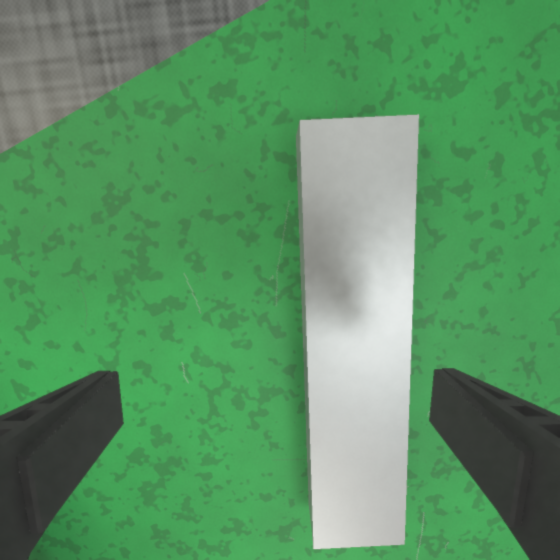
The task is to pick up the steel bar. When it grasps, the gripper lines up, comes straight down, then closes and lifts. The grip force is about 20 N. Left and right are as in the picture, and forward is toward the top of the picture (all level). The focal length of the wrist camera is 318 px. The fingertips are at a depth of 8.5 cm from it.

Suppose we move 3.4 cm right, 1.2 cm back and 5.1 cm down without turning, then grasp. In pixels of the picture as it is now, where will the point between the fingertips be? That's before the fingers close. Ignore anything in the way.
(355, 356)

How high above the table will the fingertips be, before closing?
1.2 cm

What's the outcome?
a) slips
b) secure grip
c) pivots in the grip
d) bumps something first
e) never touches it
b

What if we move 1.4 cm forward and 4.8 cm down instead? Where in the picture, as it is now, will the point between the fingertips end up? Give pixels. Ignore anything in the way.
(276, 301)

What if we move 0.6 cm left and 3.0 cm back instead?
(257, 493)
